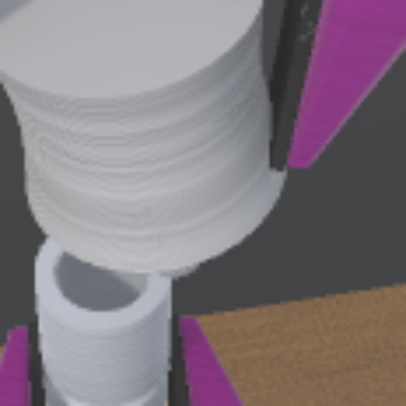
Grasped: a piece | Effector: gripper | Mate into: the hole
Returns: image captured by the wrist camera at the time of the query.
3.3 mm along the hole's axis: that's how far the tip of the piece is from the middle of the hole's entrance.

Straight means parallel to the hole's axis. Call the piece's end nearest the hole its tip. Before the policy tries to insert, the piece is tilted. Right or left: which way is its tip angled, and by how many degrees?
Right, 8 degrees

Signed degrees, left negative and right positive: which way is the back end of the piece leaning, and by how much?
-8°

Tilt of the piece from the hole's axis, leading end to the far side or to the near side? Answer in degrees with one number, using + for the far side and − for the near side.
-1

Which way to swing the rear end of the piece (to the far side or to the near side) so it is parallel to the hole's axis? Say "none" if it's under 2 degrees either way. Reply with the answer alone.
none
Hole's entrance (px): (103, 270)
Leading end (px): (174, 255)
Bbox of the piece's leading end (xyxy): [147, 233, 201, 277]
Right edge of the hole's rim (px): (149, 270)
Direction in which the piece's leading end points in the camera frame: [0.16, 0.66, 0.74]
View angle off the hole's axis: 35 degrees
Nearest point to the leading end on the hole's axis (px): (102, 253)
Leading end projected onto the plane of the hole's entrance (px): (173, 271)
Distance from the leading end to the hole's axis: 8.2 mm
